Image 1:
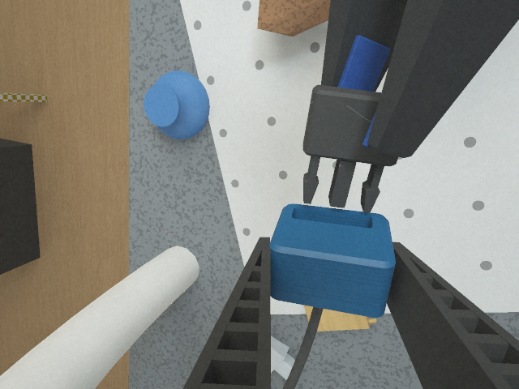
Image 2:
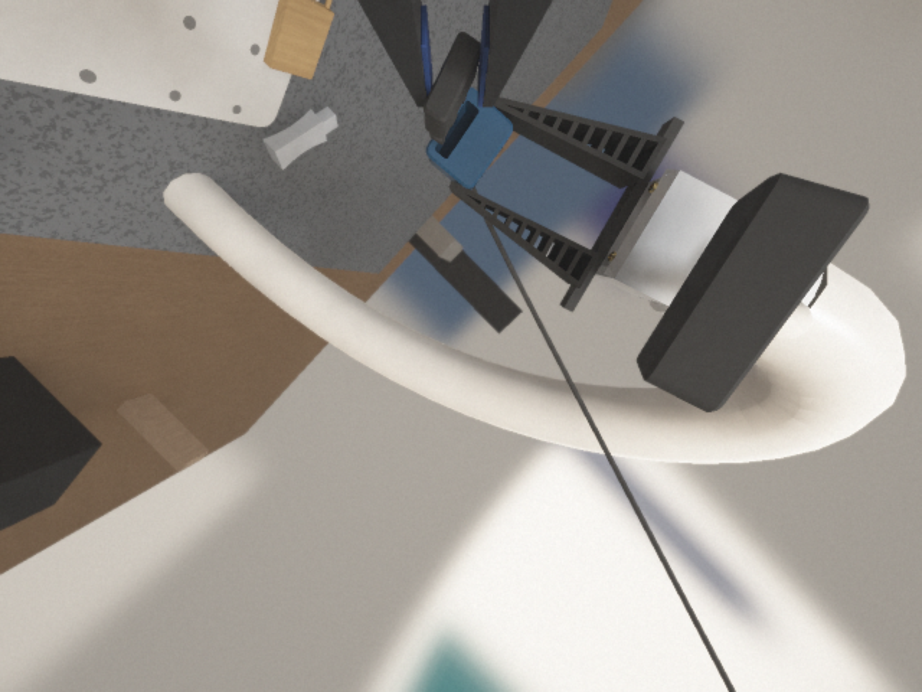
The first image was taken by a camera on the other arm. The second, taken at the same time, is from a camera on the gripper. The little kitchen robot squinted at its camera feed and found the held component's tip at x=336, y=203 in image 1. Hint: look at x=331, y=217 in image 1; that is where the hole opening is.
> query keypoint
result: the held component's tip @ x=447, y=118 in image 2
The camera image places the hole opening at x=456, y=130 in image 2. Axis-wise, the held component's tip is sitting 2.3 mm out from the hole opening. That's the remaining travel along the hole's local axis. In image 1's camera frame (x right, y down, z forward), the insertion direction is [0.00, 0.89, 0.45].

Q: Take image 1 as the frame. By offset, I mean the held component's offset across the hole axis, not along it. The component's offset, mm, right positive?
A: 0.9 mm
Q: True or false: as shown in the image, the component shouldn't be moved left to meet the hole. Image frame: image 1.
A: False
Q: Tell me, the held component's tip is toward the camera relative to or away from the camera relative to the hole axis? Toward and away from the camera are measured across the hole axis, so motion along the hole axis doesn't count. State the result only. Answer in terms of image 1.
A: away
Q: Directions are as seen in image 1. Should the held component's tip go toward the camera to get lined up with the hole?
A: yes
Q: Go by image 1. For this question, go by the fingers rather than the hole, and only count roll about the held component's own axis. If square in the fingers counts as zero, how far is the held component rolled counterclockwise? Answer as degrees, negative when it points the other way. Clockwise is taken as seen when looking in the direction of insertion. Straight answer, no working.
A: -29.1
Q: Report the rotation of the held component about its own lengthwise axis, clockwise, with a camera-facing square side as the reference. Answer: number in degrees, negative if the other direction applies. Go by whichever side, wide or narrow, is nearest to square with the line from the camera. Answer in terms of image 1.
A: -11.8
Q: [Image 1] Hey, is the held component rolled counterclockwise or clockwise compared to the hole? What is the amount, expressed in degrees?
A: counterclockwise, 8.1°
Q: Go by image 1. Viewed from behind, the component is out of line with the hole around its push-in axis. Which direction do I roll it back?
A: Clockwise
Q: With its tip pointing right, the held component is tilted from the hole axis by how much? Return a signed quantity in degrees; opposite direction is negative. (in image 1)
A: -6.2
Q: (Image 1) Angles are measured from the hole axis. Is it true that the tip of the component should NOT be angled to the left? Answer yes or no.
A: yes
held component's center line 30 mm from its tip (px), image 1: x=357, y=115
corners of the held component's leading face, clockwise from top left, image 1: x=303, y=193, x=367, y=203, x=370, y=212, x=303, y=203
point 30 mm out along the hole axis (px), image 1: x=341, y=126
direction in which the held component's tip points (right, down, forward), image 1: [-0.10, 0.88, 0.47]
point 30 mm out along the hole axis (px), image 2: x=456, y=109
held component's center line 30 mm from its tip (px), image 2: x=451, y=85
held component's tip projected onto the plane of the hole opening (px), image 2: x=448, y=119
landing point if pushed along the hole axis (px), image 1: x=335, y=209
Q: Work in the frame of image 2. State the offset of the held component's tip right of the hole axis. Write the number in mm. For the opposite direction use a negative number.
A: -3.9
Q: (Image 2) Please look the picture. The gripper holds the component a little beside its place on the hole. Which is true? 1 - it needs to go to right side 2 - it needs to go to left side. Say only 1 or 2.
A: 1
